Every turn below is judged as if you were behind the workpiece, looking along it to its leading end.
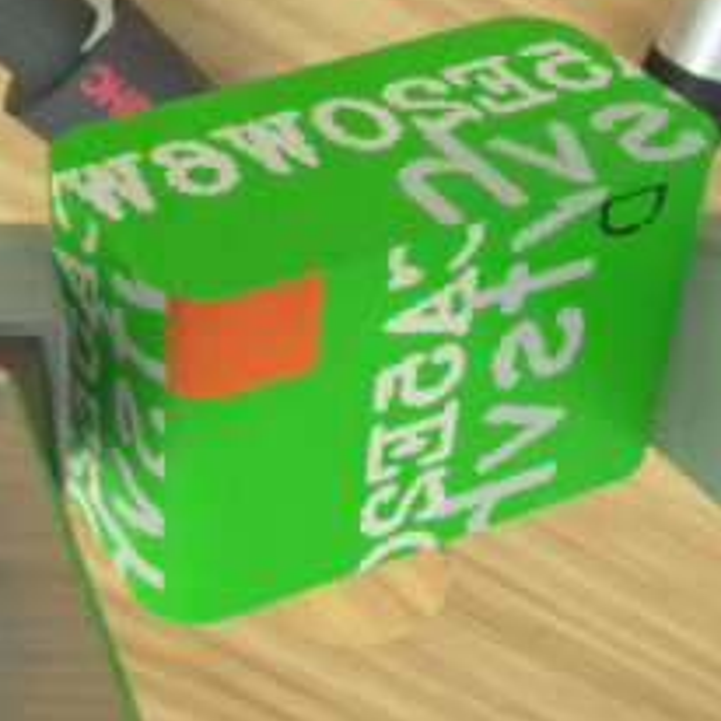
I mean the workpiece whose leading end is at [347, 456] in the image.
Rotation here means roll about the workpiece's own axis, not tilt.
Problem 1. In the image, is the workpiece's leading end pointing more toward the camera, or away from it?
away

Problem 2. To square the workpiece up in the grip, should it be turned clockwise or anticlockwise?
clockwise
